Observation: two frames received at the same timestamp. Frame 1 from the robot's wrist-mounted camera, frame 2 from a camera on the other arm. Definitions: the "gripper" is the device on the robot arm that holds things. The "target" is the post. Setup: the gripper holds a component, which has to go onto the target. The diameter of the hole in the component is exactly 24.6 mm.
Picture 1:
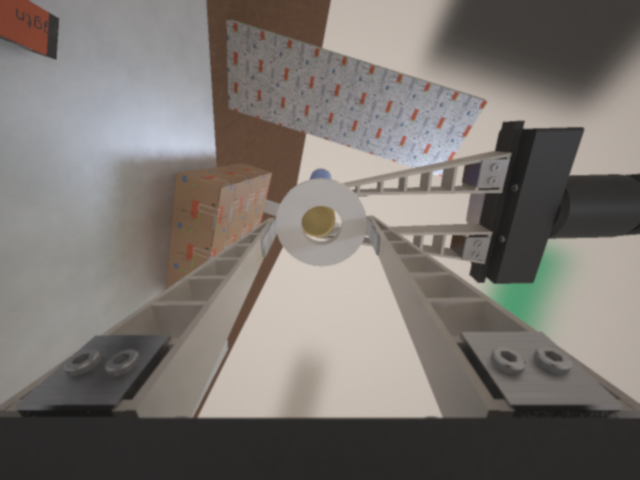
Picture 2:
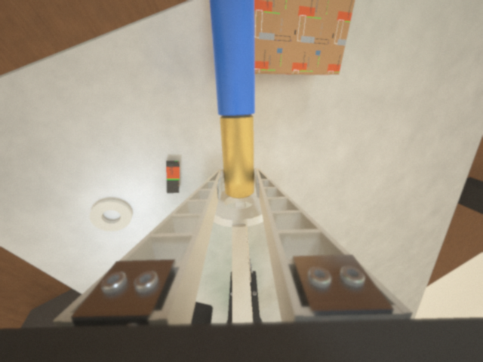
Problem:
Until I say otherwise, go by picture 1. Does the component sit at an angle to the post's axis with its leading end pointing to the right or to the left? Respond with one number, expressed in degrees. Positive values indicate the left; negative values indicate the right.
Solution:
0
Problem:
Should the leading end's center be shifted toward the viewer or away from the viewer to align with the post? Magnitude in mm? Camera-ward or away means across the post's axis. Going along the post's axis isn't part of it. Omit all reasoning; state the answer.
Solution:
0.9 mm away
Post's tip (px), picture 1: [316, 220]
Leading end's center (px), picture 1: [321, 222]
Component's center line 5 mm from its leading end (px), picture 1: [321, 225]
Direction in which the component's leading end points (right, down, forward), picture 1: [0.02, -0.38, 0.92]
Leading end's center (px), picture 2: [239, 201]
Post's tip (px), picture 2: [239, 193]
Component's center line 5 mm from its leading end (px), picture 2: [239, 206]
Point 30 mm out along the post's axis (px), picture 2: [240, 223]
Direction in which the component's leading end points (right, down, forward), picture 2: [-0.04, -0.93, -0.37]
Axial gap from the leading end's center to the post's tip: 6.2 mm
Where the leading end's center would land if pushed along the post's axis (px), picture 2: [238, 194]
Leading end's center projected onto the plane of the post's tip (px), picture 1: [321, 219]
